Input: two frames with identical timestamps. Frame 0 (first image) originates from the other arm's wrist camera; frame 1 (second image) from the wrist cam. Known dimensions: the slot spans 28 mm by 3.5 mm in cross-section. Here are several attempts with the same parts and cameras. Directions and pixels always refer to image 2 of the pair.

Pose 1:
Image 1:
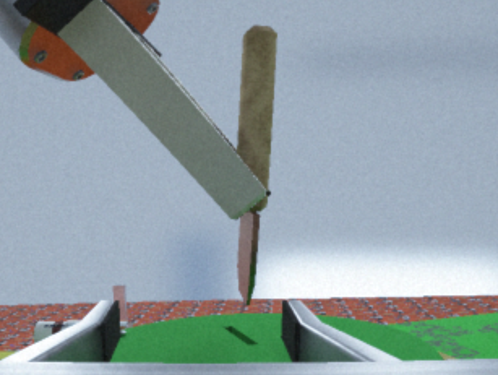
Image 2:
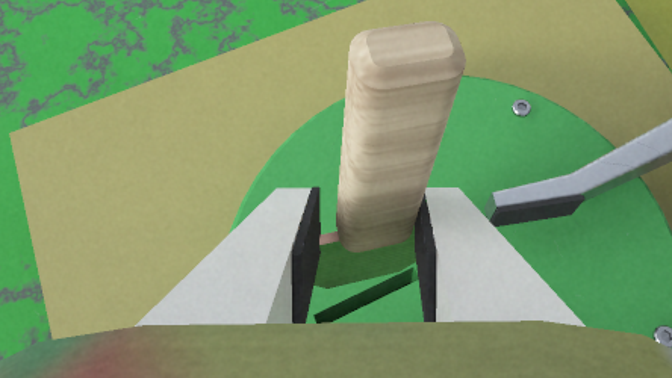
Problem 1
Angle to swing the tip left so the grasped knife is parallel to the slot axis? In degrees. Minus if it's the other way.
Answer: -4.8

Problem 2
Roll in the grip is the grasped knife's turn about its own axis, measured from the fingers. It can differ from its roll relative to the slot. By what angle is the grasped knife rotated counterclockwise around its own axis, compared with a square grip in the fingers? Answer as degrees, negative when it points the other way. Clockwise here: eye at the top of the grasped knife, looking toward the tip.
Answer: +14.3

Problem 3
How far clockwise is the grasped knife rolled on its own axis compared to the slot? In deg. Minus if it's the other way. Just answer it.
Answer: +10.6

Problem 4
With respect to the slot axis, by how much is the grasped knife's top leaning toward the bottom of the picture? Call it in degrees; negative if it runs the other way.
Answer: -6.3

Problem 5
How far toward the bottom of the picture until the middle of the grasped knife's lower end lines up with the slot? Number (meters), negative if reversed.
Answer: +0.002

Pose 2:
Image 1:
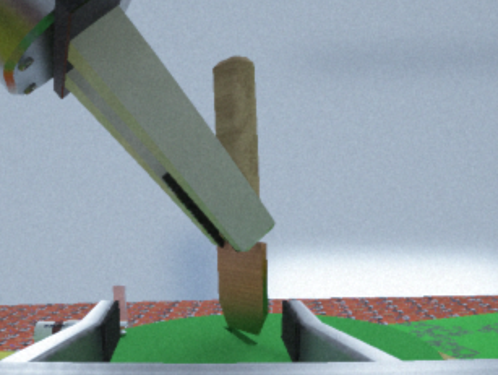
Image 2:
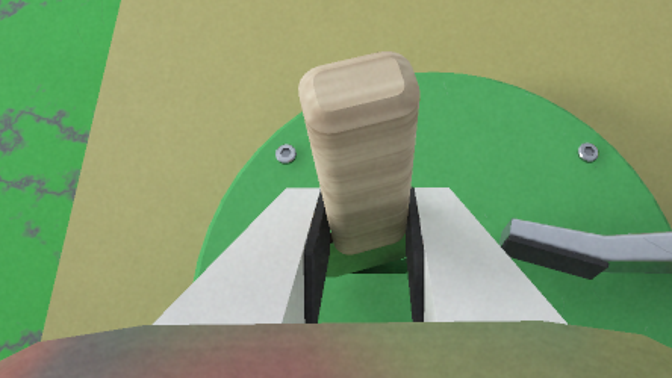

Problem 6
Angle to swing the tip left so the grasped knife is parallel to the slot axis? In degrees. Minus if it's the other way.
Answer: +0.1

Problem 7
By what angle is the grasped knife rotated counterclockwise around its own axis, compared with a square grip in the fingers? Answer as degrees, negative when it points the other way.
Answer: +14.9

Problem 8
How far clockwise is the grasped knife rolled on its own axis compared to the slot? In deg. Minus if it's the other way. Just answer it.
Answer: -14.9

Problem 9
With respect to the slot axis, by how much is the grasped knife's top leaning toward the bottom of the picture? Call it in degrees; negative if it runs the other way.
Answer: -0.3

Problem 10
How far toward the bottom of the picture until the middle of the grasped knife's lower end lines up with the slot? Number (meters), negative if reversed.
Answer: 0.000

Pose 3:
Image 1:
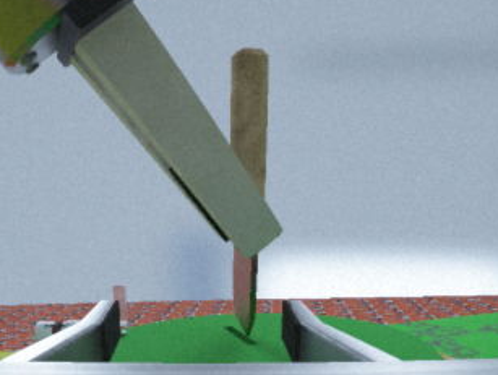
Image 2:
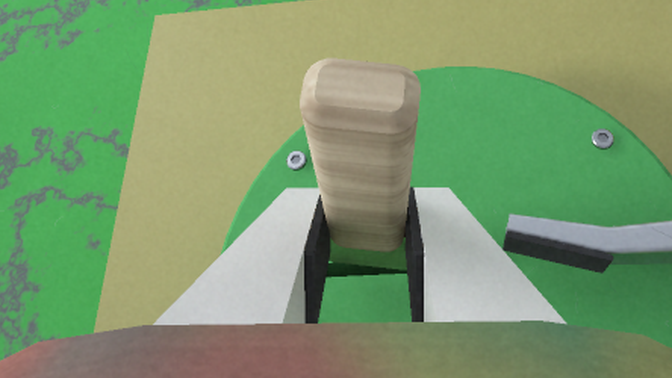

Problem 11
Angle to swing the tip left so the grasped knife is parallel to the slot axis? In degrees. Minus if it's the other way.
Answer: -9.9

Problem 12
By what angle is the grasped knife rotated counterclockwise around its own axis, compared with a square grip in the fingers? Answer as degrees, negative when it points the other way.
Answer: -6.8

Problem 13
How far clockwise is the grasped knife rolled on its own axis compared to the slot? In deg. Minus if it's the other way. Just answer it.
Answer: +6.8

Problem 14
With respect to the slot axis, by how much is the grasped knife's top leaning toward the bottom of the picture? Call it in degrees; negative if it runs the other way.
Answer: -0.7

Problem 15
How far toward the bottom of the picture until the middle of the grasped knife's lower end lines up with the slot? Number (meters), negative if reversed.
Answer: 0.000

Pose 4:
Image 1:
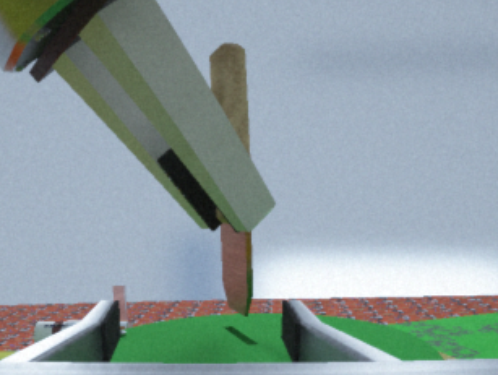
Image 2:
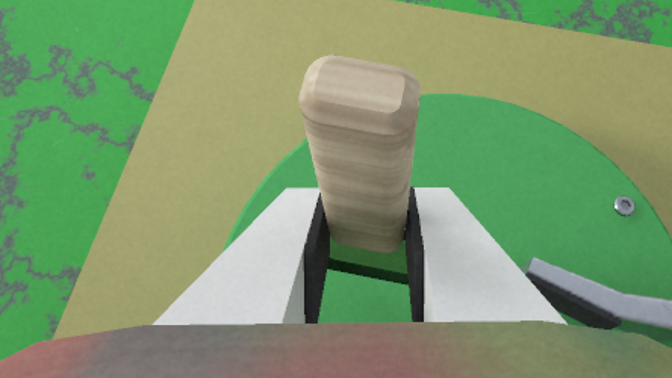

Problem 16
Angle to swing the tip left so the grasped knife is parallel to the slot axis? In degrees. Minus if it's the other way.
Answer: 0.0

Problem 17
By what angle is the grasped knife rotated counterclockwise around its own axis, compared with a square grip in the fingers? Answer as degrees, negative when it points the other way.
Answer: -11.6

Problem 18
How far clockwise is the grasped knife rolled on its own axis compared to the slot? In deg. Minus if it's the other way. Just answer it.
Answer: 0.0

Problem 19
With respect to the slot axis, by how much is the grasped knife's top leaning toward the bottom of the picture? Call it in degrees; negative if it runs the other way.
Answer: -0.1

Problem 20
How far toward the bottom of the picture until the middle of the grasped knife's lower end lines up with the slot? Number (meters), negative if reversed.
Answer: 0.000

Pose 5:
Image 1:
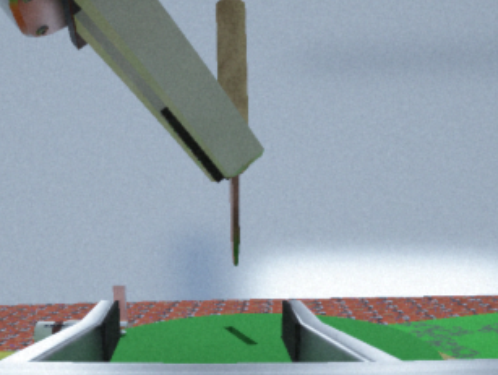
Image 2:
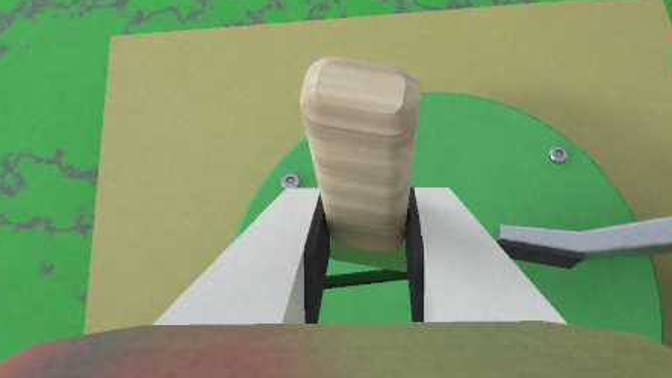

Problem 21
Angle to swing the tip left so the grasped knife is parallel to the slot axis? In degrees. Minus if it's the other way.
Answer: +1.2

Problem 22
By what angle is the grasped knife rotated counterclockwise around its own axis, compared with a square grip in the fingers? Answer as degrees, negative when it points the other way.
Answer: -10.0

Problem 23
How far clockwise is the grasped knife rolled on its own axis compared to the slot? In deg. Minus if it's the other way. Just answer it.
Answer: +16.1

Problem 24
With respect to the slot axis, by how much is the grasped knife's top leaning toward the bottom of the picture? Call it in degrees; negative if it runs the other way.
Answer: -1.8

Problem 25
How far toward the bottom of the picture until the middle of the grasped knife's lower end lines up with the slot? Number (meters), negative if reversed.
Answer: -0.001

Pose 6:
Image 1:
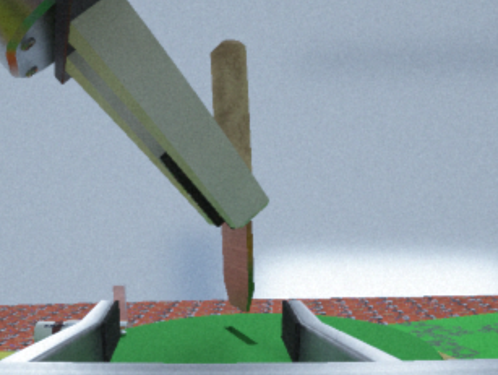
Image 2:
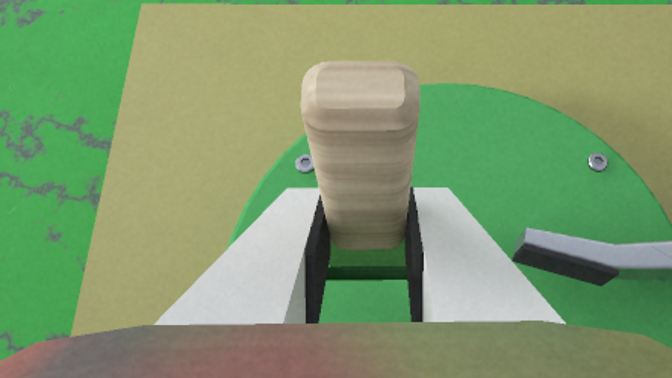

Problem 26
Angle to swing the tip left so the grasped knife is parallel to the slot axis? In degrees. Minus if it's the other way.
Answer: 0.0

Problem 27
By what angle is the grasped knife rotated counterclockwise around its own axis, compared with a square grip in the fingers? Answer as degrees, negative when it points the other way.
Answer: 0.0

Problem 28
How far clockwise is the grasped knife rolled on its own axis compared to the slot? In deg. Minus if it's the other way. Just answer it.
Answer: 0.0

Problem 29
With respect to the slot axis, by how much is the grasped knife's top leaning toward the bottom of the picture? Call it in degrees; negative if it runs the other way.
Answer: 0.0

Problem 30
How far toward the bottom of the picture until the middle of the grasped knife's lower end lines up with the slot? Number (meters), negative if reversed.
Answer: 0.000
